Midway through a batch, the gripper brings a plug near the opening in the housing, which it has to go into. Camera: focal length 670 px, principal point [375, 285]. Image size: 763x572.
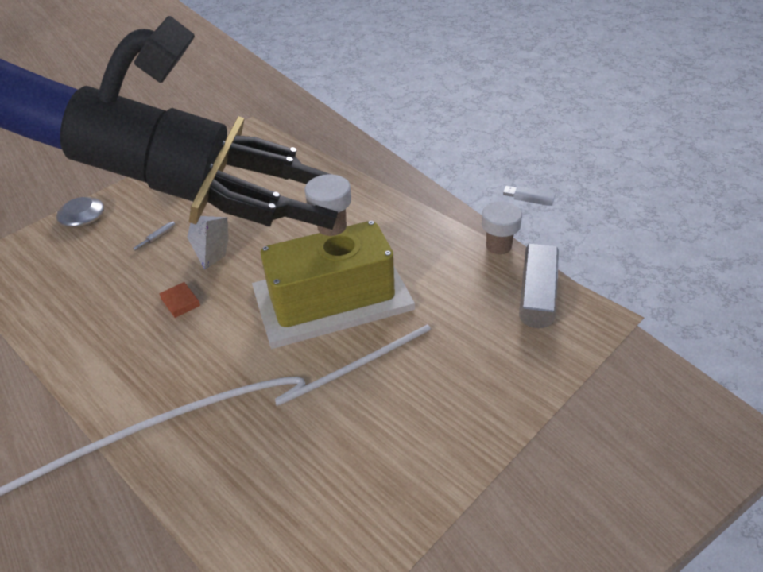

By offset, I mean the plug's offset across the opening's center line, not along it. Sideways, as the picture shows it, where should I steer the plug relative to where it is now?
Further right
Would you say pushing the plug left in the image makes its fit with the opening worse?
Yes
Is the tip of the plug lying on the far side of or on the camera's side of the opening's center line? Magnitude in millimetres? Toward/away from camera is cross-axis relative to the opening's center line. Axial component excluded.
far side, 7.3 mm
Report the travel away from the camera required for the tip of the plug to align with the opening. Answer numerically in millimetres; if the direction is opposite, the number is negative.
-7.3
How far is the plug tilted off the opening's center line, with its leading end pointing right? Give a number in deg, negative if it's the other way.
0
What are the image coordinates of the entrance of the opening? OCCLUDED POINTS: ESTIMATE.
[339, 245]
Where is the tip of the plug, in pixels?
[331, 226]
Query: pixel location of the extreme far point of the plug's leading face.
[331, 218]
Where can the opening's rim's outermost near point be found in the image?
[340, 255]
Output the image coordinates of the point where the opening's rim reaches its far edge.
[338, 235]
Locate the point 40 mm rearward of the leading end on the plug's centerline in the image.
[327, 187]
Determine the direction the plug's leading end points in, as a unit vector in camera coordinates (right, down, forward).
[0.05, 0.73, 0.68]
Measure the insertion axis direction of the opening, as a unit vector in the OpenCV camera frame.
[0.05, 0.73, 0.68]
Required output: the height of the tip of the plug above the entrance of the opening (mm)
15.5 mm
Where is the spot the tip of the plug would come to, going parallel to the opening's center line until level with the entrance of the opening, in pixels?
[333, 240]
